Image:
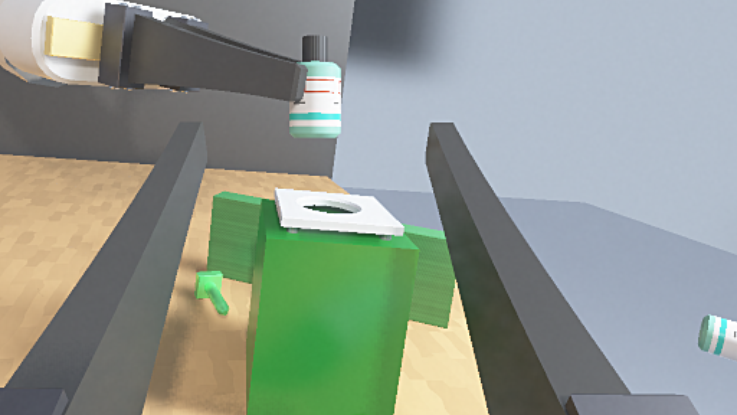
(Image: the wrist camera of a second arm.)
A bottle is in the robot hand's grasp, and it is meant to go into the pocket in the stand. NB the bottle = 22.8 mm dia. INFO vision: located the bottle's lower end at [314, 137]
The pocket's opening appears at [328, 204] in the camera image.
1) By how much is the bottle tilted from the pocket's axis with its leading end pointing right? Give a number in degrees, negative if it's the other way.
+7
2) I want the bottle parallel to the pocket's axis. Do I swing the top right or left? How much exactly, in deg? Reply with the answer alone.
7° right
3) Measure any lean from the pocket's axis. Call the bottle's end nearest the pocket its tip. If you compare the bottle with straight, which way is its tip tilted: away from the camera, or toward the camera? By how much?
Toward the camera, 6 degrees
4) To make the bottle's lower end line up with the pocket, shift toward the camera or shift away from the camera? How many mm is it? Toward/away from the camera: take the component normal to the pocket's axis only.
Unclear from this view: somewhere between 7.0 mm toward and 4.0 mm away. A closer look or another angle would help.
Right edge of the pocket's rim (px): [359, 208]
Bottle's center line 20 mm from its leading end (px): [314, 92]
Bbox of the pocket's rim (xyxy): [298, 196, 359, 213]
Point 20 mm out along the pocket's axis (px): [334, 160]
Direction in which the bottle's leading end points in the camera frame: [0.00, 1.00, 0.04]
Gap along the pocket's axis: 28.7 mm
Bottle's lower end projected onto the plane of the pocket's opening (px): [307, 199]
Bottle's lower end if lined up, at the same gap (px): [336, 141]
